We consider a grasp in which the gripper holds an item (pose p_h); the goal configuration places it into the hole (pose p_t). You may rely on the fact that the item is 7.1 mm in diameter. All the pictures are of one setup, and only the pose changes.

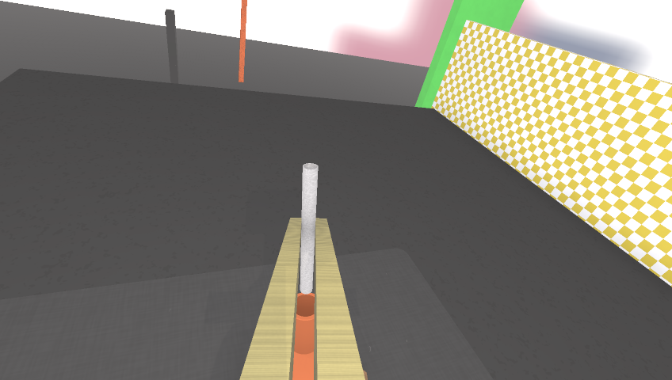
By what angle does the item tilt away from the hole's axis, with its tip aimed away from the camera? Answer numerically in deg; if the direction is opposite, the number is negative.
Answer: 0
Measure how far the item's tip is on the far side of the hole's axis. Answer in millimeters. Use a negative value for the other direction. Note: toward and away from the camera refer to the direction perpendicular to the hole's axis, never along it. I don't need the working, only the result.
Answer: 0.0
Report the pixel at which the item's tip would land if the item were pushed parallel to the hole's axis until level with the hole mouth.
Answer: (305, 305)
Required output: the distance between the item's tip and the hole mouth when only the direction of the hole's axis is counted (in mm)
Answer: 13.0 mm

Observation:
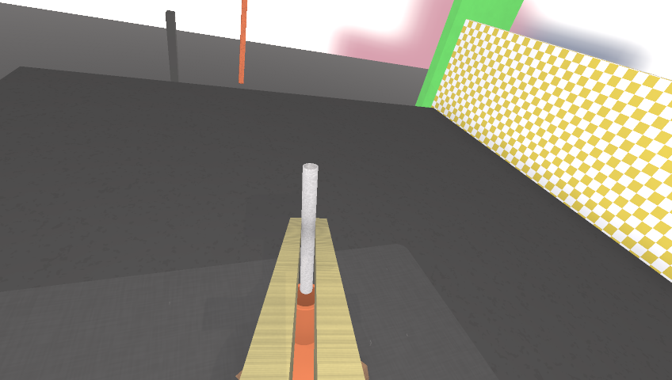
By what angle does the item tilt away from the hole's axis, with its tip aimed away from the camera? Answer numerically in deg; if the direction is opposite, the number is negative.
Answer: 0
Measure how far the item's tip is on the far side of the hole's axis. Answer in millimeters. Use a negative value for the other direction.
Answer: -2.2
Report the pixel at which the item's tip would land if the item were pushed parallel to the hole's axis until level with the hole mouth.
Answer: (305, 298)
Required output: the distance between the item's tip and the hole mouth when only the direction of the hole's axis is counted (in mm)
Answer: 7.2 mm

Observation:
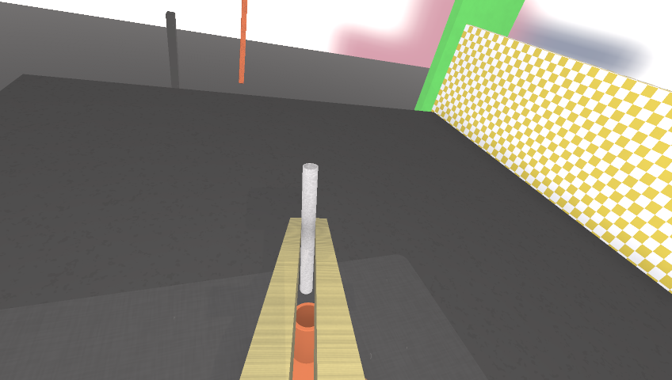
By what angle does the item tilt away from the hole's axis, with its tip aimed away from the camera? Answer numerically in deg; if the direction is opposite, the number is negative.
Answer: 0
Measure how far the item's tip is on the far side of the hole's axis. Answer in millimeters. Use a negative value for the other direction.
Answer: 0.2
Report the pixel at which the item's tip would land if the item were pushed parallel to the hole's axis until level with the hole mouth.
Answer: (305, 315)
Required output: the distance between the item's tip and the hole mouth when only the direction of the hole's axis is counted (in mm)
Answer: 22.0 mm

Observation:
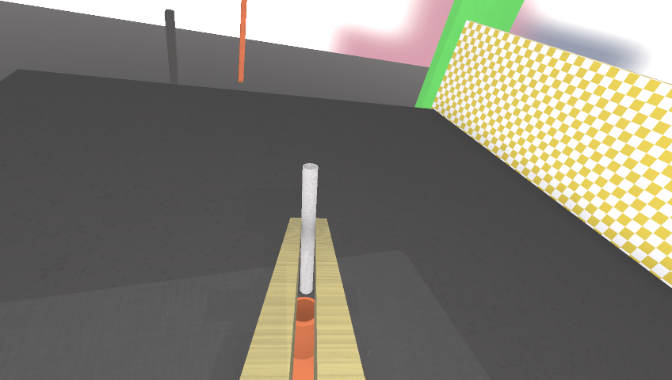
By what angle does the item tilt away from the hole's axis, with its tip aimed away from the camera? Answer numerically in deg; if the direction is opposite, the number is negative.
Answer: 0
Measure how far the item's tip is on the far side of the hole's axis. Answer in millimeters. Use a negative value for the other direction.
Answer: 2.9
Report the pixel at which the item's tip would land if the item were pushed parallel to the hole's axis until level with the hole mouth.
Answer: (305, 306)
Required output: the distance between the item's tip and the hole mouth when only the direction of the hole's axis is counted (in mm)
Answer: 14.0 mm

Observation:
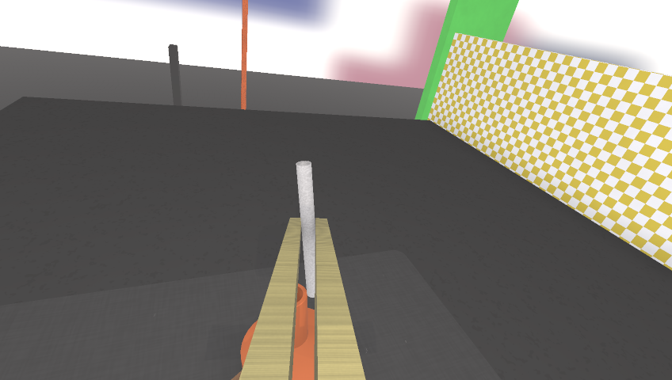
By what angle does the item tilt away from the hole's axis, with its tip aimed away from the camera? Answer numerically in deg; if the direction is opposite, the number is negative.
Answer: 0
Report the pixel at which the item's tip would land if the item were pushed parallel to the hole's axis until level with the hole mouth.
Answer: (313, 293)
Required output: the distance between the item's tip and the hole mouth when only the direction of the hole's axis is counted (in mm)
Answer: 0.3 mm
